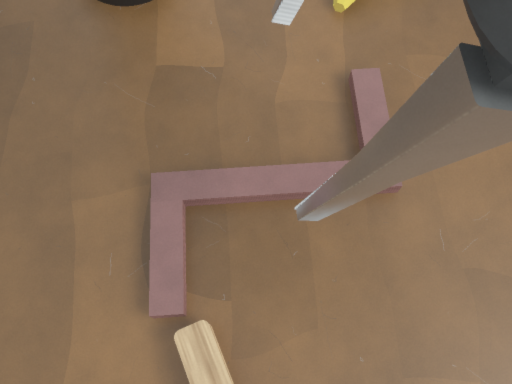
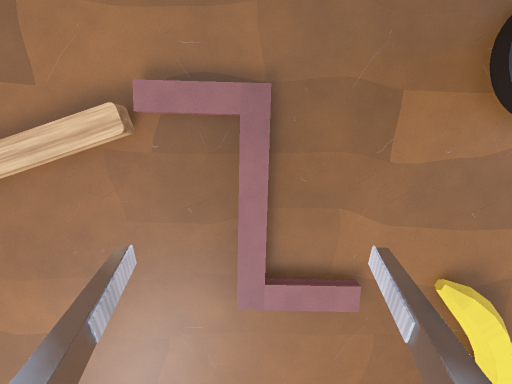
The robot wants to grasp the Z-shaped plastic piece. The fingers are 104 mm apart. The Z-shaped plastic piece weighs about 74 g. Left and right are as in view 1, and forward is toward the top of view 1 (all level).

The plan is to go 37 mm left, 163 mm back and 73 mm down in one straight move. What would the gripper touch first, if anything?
Nothing
